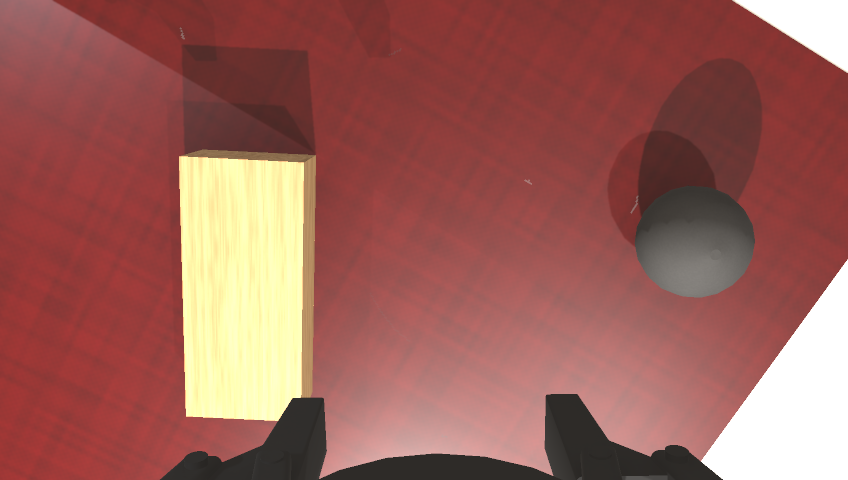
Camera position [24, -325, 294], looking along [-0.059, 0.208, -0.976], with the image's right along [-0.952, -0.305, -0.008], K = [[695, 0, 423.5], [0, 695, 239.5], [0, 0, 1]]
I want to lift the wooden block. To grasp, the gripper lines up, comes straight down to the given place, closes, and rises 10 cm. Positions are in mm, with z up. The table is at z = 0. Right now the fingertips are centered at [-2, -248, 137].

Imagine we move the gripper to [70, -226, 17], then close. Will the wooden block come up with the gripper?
Yes

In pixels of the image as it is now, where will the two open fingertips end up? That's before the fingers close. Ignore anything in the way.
[187, 285] and [316, 282]

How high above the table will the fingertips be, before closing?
17 mm

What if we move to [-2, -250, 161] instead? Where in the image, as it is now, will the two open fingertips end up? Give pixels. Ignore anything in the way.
[310, 474] and [565, 471]

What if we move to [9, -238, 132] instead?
[274, 441] and [486, 438]

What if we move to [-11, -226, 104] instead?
[350, 447] and [530, 444]

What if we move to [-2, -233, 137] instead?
[309, 477] and [524, 475]
